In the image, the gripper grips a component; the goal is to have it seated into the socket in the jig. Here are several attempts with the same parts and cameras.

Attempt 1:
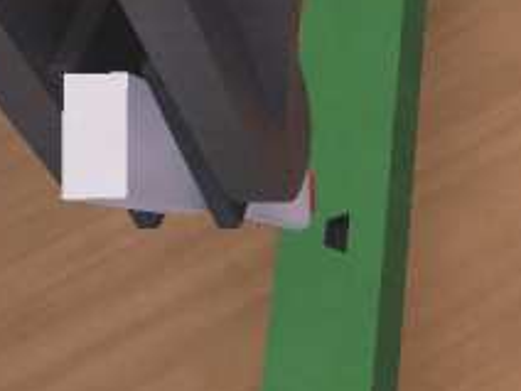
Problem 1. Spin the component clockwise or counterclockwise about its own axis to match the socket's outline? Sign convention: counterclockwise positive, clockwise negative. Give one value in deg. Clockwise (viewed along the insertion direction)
-3

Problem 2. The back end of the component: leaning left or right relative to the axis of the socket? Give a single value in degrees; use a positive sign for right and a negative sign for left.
4

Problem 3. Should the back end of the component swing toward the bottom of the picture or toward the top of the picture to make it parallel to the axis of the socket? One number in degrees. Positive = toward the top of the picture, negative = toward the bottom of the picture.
12

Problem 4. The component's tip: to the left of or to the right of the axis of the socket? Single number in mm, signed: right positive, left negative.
0.9

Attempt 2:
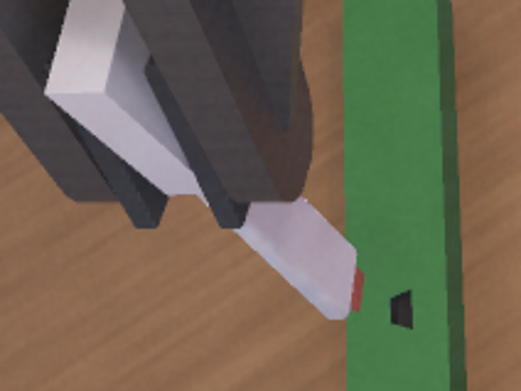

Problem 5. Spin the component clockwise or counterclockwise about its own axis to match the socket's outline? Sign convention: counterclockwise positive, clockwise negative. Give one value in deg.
5

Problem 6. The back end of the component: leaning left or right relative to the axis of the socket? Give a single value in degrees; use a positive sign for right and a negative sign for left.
-4

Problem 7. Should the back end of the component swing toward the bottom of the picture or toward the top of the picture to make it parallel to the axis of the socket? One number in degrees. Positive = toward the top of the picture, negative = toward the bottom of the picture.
-10

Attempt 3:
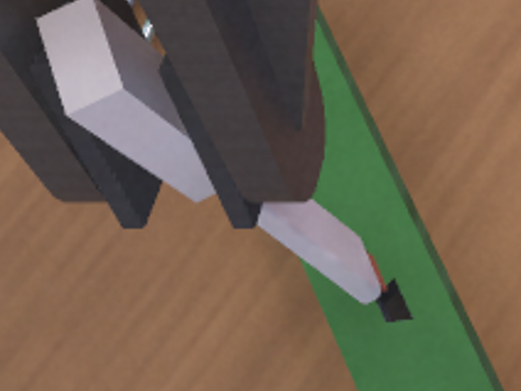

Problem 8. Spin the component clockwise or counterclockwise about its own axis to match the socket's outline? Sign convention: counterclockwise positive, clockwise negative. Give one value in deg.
1

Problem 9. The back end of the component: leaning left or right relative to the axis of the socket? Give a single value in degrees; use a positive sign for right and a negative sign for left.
-6

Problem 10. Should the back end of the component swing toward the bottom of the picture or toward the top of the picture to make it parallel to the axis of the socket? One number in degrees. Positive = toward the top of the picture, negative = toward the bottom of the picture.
-3

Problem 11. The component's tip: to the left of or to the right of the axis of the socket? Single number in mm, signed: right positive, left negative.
-2.2

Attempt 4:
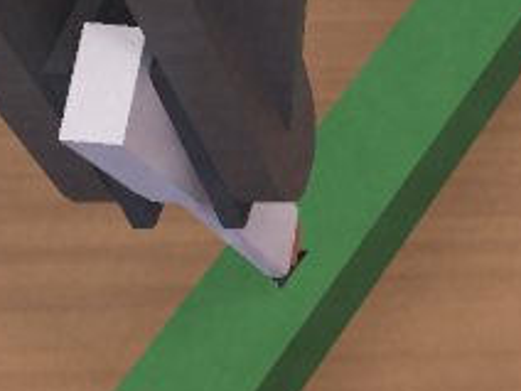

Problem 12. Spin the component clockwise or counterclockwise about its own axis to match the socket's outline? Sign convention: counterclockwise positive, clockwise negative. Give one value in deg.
-25

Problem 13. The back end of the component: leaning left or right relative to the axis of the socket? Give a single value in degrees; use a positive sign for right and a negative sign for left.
2

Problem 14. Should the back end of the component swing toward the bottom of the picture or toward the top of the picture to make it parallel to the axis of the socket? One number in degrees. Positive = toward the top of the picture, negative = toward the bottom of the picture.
8

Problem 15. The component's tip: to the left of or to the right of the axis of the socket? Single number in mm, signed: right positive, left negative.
2.0

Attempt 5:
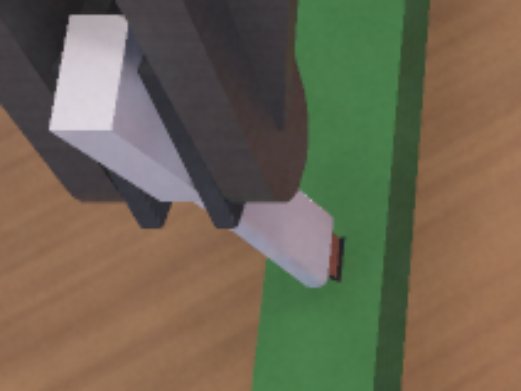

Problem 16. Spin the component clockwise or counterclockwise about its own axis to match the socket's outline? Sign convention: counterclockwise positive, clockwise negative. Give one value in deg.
0

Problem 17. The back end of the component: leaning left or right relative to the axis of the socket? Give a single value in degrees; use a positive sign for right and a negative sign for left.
0

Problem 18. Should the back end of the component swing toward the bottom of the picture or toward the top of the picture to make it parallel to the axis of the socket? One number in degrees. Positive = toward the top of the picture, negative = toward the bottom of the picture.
0

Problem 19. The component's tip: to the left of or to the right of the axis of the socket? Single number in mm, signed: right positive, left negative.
0.0
